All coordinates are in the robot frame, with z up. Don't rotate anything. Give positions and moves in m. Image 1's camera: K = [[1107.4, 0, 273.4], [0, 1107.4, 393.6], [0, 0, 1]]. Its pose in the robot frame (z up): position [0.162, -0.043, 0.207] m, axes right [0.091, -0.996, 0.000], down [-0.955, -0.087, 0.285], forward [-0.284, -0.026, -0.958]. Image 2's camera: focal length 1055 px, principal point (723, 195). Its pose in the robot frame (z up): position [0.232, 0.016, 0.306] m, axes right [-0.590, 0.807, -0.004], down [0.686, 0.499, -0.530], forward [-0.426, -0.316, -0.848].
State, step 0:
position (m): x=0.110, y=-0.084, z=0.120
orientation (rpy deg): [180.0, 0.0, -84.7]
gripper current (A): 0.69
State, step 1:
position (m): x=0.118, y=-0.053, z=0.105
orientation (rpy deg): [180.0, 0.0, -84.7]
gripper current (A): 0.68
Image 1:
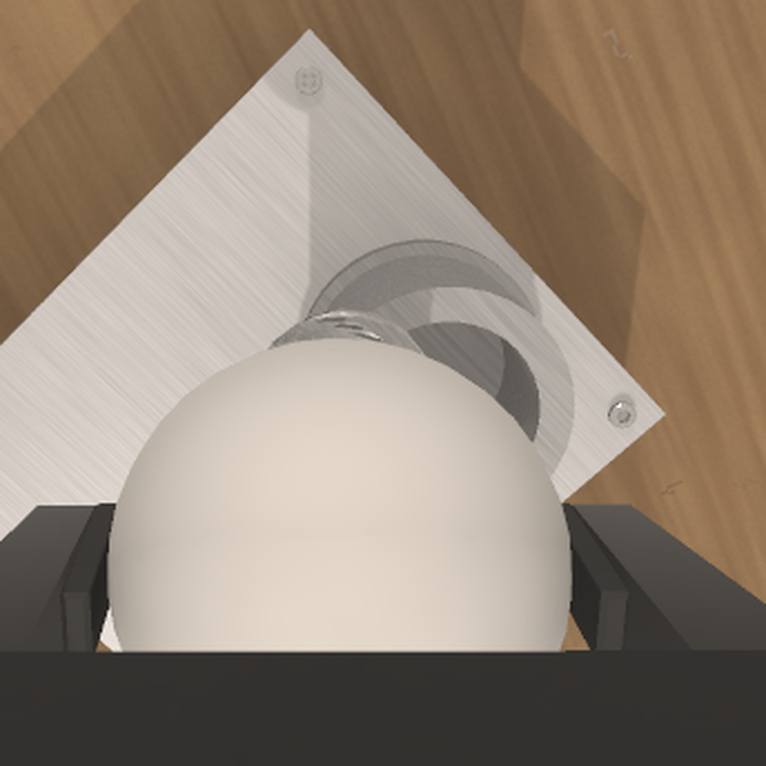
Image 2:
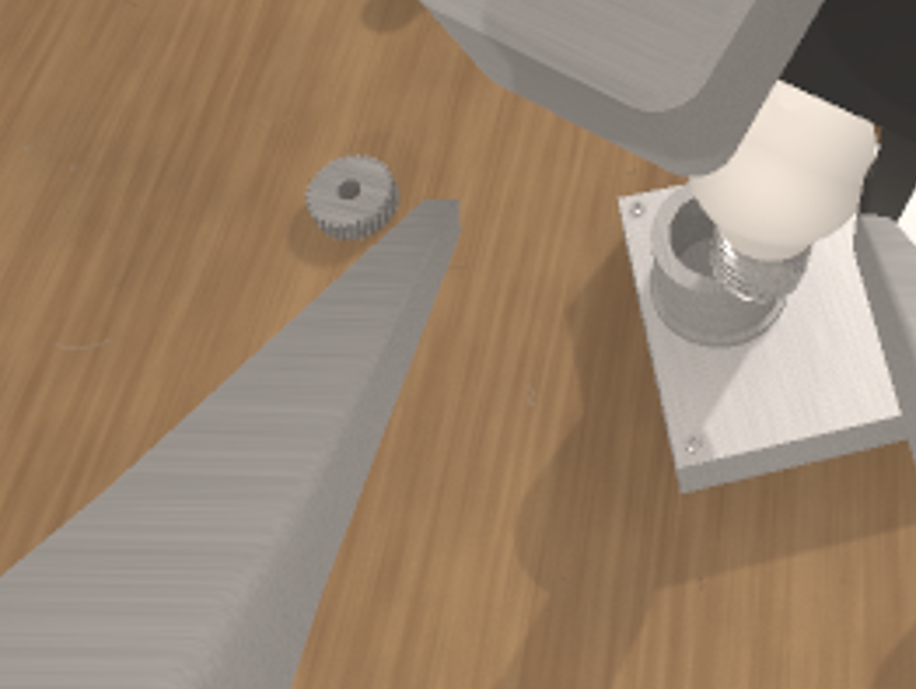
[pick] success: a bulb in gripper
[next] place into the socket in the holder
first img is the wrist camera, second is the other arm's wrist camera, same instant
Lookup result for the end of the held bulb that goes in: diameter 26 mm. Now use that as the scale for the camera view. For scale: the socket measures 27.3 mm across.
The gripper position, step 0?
x=0.110, y=-0.084, z=0.120

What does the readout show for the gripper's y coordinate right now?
-0.053

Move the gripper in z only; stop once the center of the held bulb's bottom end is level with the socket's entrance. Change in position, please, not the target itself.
x=0.000, y=0.000, z=-0.005
